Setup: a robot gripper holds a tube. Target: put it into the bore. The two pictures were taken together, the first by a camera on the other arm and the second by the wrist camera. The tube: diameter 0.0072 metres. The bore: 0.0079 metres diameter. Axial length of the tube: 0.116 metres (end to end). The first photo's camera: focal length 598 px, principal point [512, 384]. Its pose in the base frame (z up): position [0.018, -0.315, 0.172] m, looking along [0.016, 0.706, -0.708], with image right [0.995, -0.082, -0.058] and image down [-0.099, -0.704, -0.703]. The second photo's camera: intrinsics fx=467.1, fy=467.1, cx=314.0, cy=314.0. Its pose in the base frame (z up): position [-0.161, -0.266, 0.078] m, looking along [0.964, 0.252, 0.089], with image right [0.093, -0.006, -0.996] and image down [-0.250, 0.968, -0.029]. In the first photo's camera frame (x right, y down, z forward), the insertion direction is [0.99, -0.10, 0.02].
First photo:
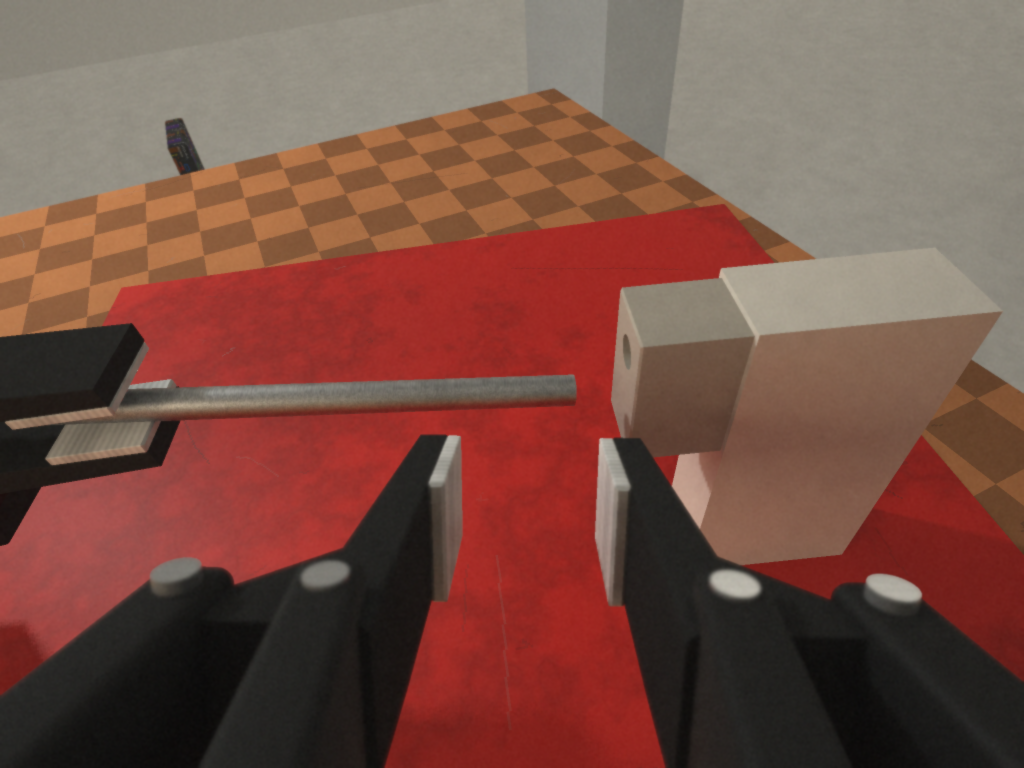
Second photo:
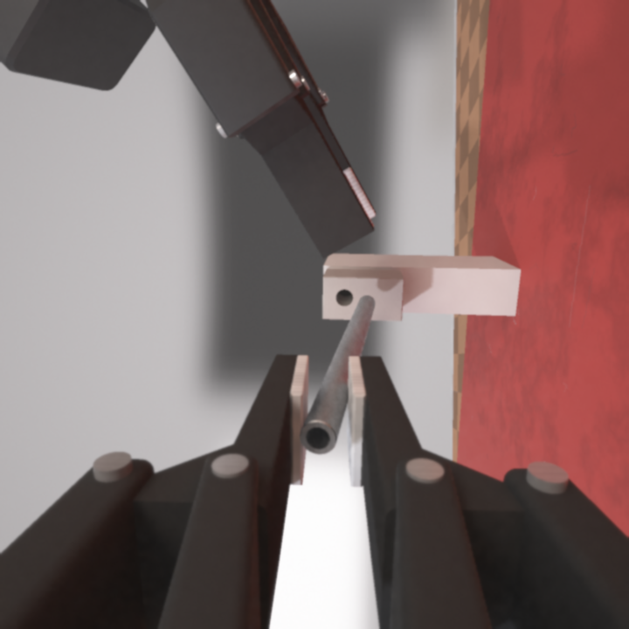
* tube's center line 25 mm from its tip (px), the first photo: [464, 393]
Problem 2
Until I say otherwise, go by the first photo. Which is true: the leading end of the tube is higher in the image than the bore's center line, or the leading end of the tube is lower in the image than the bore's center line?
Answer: lower
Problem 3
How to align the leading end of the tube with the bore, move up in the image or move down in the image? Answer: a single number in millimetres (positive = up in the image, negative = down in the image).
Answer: 7.3
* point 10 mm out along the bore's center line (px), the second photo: [343, 302]
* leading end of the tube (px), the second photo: [366, 303]
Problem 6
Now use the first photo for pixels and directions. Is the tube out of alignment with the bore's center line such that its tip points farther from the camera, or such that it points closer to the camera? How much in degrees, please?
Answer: 4 degrees farther
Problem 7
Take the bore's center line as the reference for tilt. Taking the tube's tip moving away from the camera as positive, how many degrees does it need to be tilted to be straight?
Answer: -4°
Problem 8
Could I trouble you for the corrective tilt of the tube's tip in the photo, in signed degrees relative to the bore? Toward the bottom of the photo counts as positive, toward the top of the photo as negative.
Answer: -4°
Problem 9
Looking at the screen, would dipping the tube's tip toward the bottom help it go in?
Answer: No
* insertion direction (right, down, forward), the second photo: [0.09, -0.25, 0.96]
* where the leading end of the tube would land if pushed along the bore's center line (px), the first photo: [623, 385]
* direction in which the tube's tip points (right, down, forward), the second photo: [0.19, -0.24, 0.95]
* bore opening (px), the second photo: [344, 297]
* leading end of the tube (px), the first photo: [573, 390]
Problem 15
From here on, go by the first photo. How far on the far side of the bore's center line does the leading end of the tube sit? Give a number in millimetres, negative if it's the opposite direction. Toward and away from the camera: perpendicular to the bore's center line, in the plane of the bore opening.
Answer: 6.7
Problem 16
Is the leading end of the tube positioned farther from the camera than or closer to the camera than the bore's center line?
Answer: farther
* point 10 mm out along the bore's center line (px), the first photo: [581, 356]
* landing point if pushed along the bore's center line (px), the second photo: [366, 297]
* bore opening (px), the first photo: [626, 352]
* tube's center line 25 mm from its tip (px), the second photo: [361, 318]
